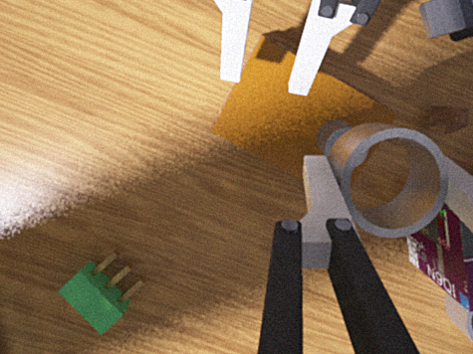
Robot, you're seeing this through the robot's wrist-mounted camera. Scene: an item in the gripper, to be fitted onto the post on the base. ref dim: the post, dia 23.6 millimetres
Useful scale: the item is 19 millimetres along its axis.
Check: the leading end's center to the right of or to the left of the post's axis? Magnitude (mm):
2.1 mm right

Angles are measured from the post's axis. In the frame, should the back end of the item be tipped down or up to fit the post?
down

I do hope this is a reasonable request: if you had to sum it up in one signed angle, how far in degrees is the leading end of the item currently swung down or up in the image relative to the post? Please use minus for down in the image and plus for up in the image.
-5.0°

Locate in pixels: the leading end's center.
[371, 169]

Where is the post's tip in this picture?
[346, 148]

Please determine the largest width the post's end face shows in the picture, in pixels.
44

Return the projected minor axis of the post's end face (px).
41

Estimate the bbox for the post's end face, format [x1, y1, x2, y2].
[325, 127, 368, 169]

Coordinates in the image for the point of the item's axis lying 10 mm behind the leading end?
[383, 176]

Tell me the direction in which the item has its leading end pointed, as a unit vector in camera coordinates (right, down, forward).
[-0.07, -0.08, 0.99]

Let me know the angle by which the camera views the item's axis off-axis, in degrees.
29.6

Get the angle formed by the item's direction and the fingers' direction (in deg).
17.8

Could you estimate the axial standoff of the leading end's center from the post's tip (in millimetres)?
29.5

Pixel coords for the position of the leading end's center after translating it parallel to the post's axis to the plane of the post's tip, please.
[350, 150]

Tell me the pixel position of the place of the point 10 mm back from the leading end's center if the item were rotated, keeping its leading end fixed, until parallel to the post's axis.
[381, 178]
